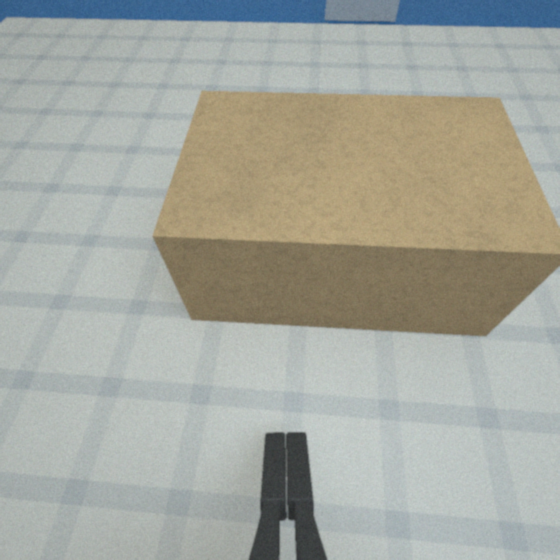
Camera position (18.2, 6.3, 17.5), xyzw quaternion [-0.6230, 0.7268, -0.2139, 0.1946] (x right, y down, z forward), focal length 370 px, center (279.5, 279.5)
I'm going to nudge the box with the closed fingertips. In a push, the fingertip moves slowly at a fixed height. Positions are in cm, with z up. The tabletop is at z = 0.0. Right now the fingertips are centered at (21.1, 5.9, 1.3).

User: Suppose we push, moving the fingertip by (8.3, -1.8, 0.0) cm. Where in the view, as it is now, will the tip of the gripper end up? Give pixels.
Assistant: (293, 270)

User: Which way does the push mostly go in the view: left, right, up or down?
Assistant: up

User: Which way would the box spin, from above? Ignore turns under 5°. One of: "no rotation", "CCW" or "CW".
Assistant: CW
